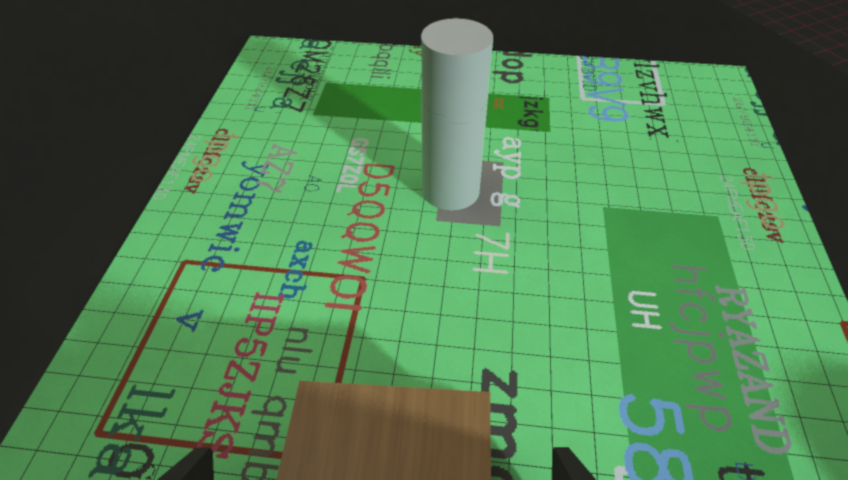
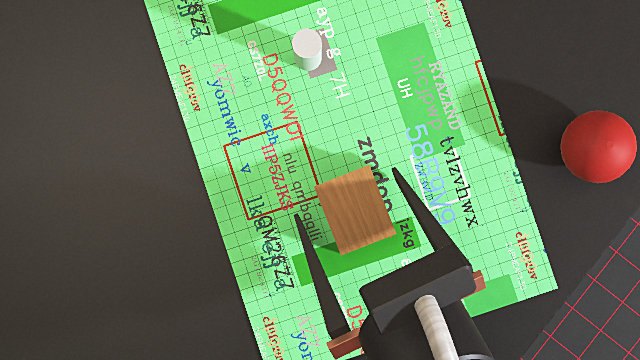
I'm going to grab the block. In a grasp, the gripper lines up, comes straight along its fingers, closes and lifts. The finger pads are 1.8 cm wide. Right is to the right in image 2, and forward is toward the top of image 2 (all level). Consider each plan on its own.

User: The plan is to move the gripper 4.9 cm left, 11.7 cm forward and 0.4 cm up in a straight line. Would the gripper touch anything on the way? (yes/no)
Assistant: no

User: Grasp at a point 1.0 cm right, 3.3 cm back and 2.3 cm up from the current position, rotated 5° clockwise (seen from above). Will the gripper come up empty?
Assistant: Yes

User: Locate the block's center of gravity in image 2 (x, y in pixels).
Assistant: (354, 209)

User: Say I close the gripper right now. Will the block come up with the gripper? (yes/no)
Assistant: yes

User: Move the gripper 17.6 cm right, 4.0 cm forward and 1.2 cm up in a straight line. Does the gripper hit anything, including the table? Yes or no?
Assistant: Yes

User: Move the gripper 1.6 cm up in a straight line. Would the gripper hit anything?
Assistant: No.
